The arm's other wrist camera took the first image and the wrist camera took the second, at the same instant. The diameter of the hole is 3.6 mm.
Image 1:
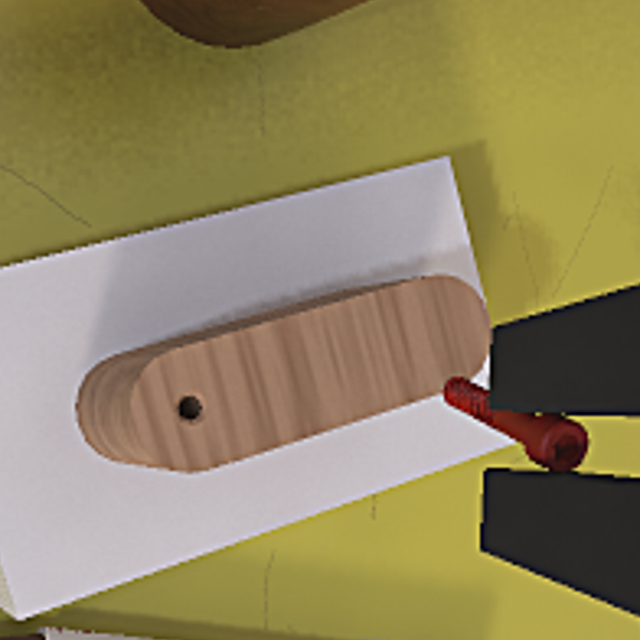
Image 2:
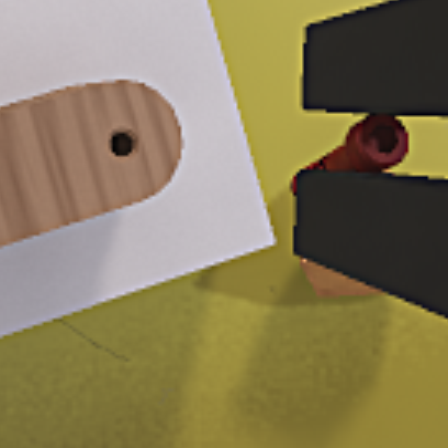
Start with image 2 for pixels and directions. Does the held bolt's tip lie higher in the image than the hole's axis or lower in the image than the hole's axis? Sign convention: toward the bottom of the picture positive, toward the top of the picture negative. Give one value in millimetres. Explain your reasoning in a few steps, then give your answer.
Tip at (304, 186), hole at (122, 144)
Gap along the axis ≈ 79.9 mm
Pushed straight in, it lands at (128, 159)
Its miss has a component of 15.1 px toward the bottom of the picture
Scale that way ≈ 6.76 px/mm
Offset = 15.1 / 6.76 = 2.2 mm
=> 2.2
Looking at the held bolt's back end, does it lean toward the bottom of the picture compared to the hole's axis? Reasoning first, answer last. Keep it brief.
Tip at (304, 186)
10 mm back along its center line: (342, 164)
If it were straight, that would be at (342, 192)
The difference has a component of 28.3 px toward the top of the picture
At about 11.49 px/mm, that's 28.3 / 11.49 = 2.5 mm
Its back end leans asin(2.5 / 10) = 14° that way, so its tip points toward the bottom of the picture
=> no
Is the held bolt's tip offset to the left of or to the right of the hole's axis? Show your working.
Tip at (304, 186), hole at (122, 144)
Gap along the axis ≈ 79.9 mm
Pushed straight in, it lands at (128, 159)
Its miss has a component of 5.4 px to the right
Scale that way ≈ 6.57 px/mm
Offset = 5.4 / 6.57 = 0.8 mm
=> right
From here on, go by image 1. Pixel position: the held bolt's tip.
(456, 390)
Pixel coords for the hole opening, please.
(191, 407)
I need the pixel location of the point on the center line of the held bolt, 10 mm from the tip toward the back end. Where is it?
(508, 418)
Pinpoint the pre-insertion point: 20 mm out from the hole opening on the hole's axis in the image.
(239, 408)
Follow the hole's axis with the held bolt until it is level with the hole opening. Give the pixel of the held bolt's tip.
(186, 392)
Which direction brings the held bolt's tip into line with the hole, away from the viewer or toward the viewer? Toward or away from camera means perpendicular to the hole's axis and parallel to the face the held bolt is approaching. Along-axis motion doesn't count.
away
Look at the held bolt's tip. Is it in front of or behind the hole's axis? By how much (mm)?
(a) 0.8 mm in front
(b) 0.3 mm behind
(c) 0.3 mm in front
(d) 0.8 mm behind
a
